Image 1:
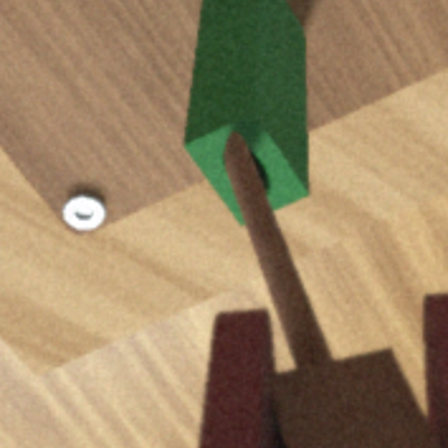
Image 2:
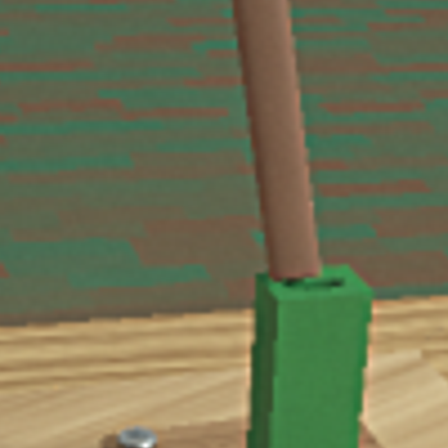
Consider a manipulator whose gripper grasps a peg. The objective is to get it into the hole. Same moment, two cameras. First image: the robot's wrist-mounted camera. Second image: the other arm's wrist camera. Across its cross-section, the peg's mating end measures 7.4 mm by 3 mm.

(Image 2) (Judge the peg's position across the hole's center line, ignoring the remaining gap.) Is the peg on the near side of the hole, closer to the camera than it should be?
Yes

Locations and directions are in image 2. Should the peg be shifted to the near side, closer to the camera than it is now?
No

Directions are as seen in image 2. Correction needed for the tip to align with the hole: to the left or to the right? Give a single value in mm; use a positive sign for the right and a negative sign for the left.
+2.7

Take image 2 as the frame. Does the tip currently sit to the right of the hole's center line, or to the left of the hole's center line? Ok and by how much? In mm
left, 2.7 mm

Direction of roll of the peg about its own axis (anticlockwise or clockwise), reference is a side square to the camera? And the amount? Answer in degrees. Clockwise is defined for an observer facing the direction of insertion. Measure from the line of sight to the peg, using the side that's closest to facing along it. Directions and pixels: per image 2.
Can't tell exactly from this view: probably between 16° clockwise and 24° anticlockwise. A closer look or another angle would help.

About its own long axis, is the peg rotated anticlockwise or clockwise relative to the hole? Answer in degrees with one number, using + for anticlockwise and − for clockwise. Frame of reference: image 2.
-24

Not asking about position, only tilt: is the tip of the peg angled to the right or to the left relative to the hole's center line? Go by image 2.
right

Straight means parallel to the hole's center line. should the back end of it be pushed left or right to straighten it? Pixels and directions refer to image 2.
right

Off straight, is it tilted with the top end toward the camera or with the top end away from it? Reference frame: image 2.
Top away

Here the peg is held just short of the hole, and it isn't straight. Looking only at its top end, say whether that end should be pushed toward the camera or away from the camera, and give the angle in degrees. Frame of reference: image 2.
Toward the camera, 12°
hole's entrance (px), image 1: (247, 171)
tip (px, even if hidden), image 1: (236, 158)
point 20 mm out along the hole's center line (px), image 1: (242, 279)
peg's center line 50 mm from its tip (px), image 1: (320, 380)
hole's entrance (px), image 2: (314, 282)
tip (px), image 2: (295, 278)
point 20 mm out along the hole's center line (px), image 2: (324, 144)
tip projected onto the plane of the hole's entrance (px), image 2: (295, 284)
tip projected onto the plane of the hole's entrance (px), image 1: (236, 154)
